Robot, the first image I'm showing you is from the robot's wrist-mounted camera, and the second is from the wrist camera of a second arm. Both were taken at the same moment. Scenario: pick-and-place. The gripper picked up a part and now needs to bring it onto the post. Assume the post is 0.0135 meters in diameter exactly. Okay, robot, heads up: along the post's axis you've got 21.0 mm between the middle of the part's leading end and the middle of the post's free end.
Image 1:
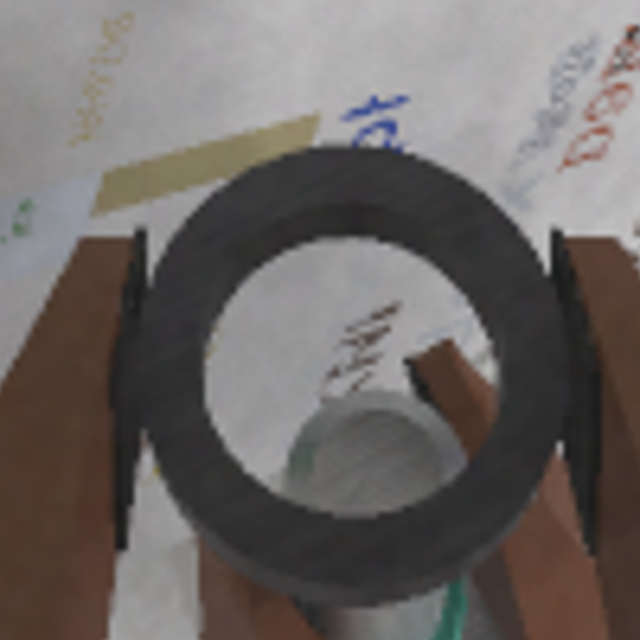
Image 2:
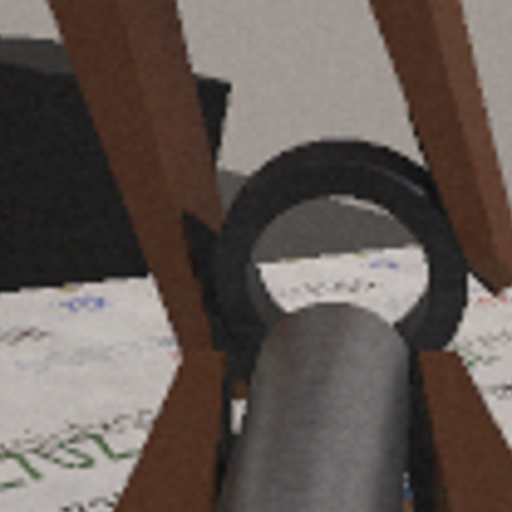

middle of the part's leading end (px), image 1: (349, 382)
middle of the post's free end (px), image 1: (378, 477)
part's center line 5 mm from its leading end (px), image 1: (351, 360)
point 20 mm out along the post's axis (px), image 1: (385, 402)
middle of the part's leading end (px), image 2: (338, 282)
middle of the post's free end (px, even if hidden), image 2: (336, 362)
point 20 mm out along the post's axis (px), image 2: (353, 269)
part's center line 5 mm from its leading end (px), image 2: (342, 261)
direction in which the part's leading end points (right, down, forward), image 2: [-0.11, 0.21, -0.97]
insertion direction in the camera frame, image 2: [-0.11, 0.20, -0.97]
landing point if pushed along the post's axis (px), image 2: (319, 380)
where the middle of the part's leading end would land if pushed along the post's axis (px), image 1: (346, 463)
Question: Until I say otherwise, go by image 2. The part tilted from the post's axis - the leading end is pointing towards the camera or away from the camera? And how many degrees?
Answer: away, 0.5°
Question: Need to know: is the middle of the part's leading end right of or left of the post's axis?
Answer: left
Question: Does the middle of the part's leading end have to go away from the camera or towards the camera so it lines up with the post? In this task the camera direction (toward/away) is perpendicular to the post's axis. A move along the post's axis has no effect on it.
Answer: towards
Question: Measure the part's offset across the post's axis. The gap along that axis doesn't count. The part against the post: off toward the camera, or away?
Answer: away
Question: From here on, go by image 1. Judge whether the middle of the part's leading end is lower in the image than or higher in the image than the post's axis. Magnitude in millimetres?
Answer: higher, 1 mm
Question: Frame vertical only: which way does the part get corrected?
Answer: Toward the bottom
